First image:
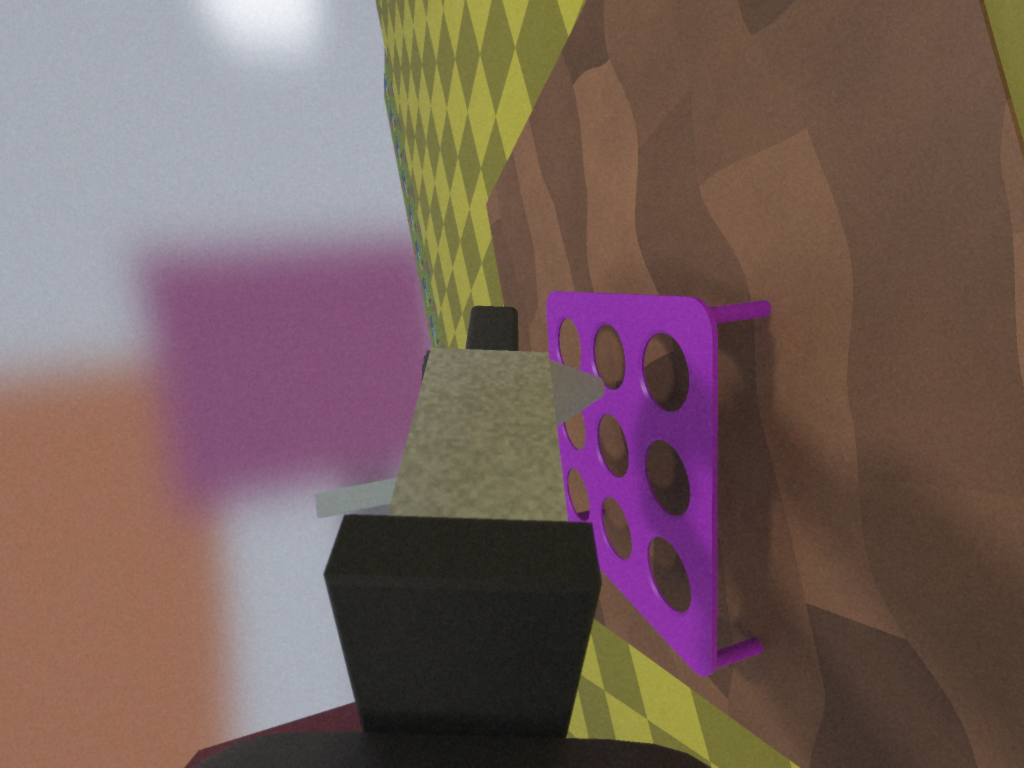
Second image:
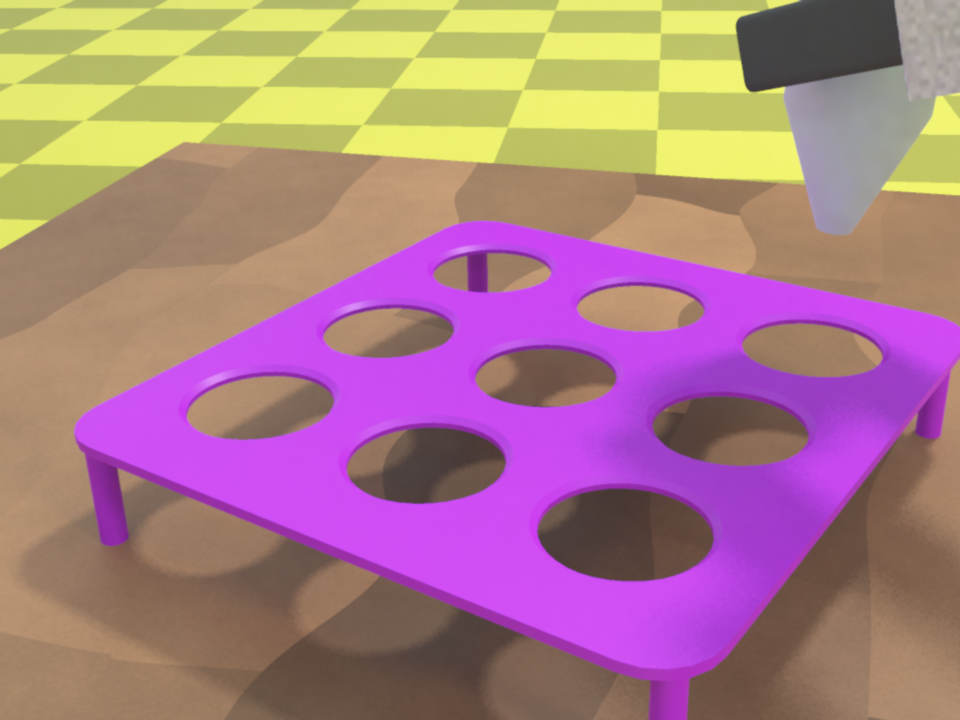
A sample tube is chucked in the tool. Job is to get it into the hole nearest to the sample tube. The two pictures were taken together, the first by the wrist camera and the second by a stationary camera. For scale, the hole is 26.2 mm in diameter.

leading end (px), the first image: (599, 387)
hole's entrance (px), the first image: (661, 373)
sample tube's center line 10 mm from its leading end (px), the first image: (570, 390)
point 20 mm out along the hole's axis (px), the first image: (606, 381)
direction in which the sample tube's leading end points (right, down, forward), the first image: [0.93, -0.10, 0.35]
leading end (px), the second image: (833, 228)
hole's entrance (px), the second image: (812, 343)
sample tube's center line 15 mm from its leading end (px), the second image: (848, 148)
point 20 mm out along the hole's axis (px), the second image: (822, 244)
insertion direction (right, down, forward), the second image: [0.02, 0.90, 0.44]
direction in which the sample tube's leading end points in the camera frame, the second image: [-0.06, 0.90, 0.43]
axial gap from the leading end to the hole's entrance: 24 mm
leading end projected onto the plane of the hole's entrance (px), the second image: (821, 347)
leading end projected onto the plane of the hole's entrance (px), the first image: (665, 376)
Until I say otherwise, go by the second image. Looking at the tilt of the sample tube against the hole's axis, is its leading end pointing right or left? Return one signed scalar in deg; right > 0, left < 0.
-4.2
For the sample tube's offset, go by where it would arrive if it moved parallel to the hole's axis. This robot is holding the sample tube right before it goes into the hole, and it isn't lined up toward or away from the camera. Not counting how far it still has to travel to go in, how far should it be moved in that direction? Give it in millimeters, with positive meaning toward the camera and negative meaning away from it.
-1 mm
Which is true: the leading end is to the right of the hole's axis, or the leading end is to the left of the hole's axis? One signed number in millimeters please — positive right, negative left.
2
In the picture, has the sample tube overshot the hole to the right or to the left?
It has overshot to the right.
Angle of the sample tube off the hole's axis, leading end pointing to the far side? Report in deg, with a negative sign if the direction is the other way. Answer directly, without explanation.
-1.9
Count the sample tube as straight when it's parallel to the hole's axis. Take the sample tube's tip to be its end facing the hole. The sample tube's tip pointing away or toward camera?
toward
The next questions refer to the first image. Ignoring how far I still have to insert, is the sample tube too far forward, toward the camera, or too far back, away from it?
It's too far forward.
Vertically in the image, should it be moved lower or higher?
Higher
